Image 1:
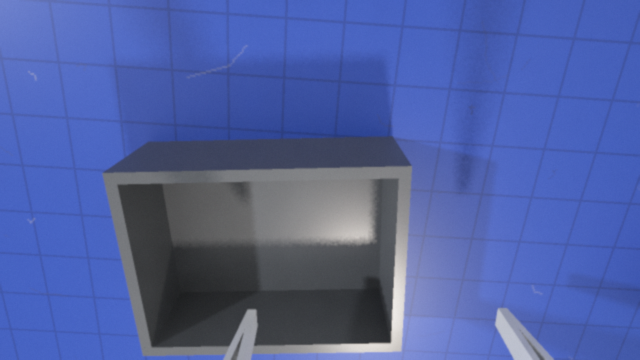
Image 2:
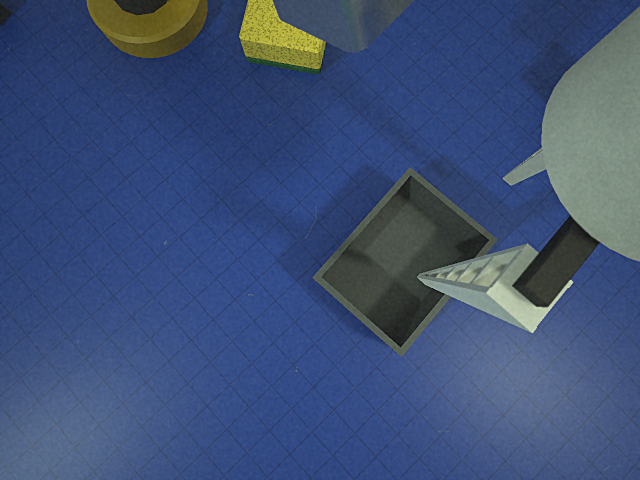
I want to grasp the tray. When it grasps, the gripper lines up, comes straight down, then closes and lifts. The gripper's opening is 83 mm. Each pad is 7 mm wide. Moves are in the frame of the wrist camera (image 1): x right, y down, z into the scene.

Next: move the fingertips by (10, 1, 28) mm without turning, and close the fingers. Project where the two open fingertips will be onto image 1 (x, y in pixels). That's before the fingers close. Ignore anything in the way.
(290, 297) and (490, 296)

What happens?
It's held firmly, and lifts cleanly.

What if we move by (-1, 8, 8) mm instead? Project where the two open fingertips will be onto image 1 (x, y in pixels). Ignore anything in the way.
(256, 333) and (484, 331)
